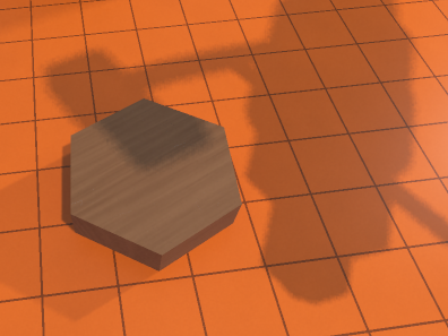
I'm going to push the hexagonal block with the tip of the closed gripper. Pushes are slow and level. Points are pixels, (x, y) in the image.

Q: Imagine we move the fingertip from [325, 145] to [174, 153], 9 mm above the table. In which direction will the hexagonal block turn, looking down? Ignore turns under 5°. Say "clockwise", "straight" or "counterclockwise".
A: counterclockwise

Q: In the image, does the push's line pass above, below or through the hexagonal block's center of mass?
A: Above it

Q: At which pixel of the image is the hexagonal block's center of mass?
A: [150, 178]

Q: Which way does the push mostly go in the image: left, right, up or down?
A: left
